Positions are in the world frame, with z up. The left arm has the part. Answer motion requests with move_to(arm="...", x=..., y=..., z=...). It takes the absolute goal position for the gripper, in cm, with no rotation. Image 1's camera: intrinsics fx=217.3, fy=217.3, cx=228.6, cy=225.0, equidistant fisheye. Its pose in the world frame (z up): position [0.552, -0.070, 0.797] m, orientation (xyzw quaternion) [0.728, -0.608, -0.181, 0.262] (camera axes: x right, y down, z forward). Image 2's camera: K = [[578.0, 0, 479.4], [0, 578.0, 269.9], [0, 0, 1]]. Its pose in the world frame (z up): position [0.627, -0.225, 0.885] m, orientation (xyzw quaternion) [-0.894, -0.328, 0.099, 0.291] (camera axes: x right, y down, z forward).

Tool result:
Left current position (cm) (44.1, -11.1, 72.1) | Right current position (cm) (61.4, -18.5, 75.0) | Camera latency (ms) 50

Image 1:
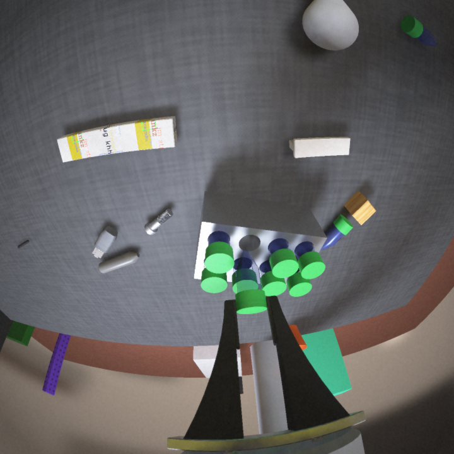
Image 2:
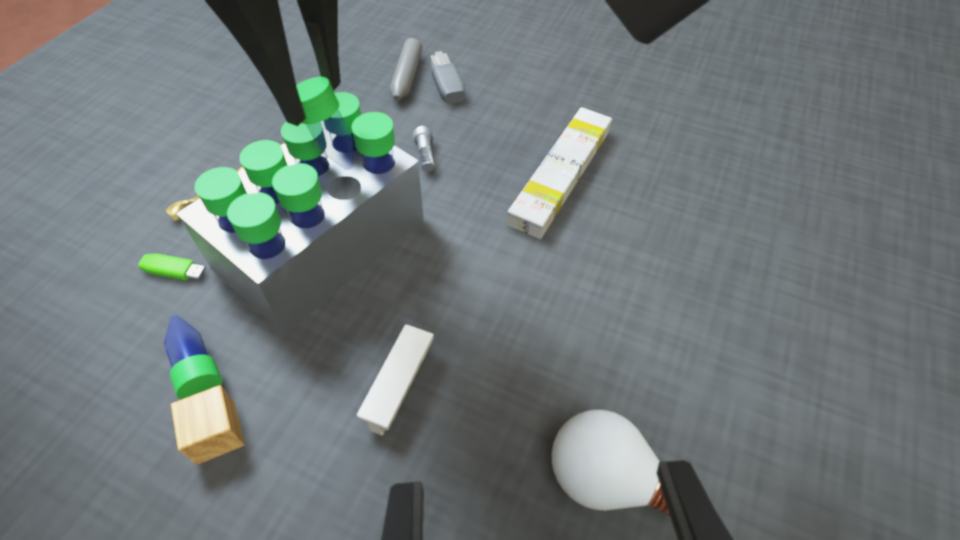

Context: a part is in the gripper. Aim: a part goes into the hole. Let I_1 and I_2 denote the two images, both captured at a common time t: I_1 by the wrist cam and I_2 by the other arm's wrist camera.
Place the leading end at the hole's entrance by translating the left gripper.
move_to(arm="left", x=44.0, y=-11.6, z=71.1)
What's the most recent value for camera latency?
50 ms
